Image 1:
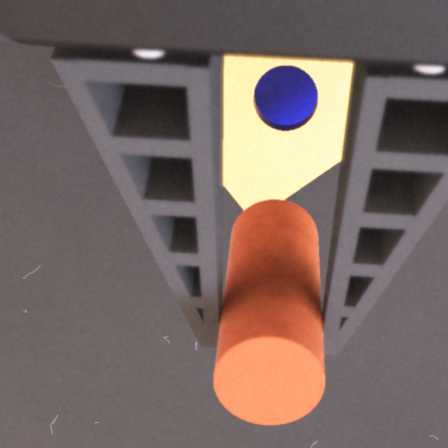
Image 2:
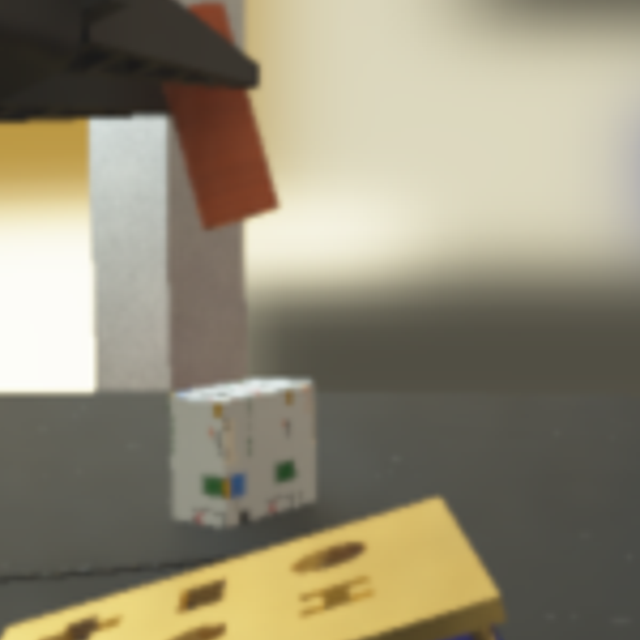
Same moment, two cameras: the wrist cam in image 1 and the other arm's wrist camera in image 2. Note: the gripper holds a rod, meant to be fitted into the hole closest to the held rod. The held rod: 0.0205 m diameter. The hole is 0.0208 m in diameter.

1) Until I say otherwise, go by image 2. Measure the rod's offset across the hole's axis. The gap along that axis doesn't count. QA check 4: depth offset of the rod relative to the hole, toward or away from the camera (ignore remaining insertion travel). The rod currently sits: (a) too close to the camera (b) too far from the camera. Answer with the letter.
b
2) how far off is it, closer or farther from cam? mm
farther, 3.7 mm
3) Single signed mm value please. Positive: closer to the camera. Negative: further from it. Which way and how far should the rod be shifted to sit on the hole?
3.7
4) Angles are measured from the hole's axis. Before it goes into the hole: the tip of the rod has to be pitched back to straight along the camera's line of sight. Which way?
Away from the lens
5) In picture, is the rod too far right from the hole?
Yes
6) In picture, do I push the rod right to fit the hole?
No
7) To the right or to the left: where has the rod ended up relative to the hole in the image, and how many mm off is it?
To the right, 3.9 mm
